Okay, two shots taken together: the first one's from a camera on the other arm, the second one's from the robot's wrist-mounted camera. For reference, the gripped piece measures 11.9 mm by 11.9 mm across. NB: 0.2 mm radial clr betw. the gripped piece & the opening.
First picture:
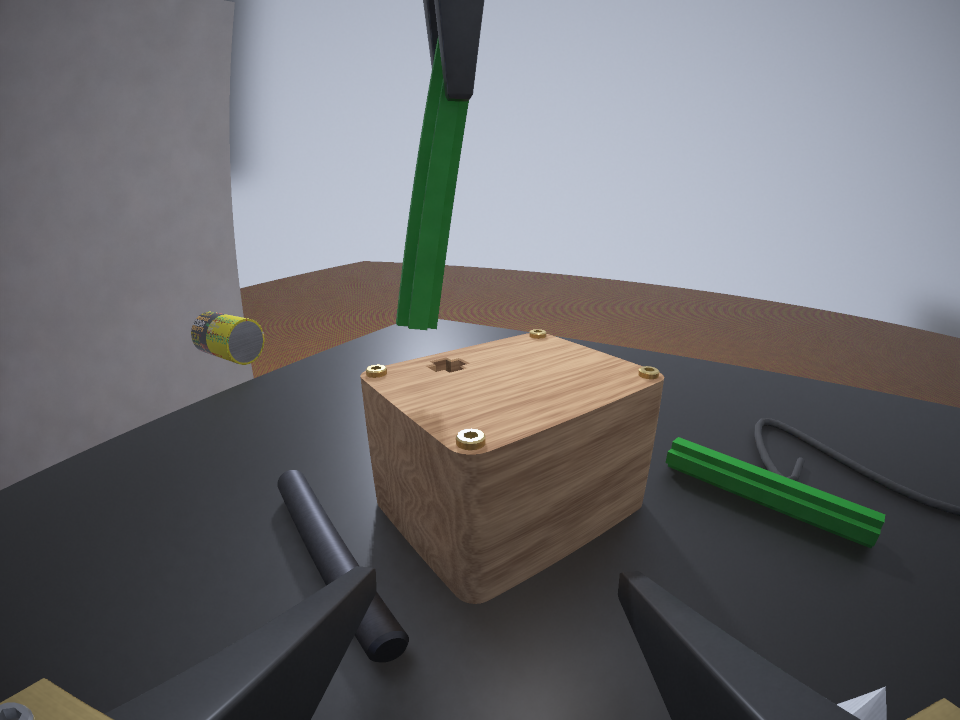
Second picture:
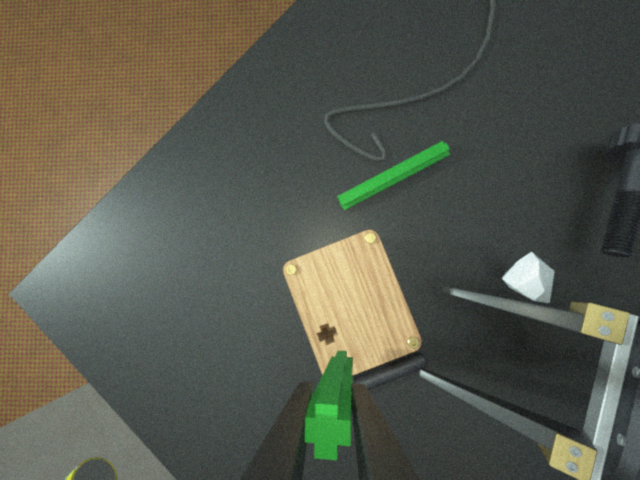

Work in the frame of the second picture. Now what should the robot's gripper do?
Tilt the gripped piece's tail end 4 degrees to the right and 10 degrees away from the viewer, pivoting on its tip. Turn it 22 degrees anticlockwise, as seen from its tail end. Shift the gripped piece 8.2 mm to the left and 10.8 mm toward the viewer. Then slide it straight in.
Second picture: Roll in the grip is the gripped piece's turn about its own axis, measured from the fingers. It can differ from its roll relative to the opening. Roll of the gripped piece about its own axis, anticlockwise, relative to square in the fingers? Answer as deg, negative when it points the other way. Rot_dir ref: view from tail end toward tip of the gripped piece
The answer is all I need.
0
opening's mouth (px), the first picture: [447, 364]
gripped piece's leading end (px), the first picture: [416, 325]
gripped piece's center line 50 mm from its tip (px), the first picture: [438, 159]
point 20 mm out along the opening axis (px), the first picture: [445, 305]
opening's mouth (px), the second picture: [327, 334]
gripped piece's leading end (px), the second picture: [342, 361]
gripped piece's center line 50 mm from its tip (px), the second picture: [336, 385]
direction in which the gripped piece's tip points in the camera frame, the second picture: [0.12, 0.23, 0.97]
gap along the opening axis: 16.4 mm
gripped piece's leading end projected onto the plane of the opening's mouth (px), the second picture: [341, 352]
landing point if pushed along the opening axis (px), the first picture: [418, 376]
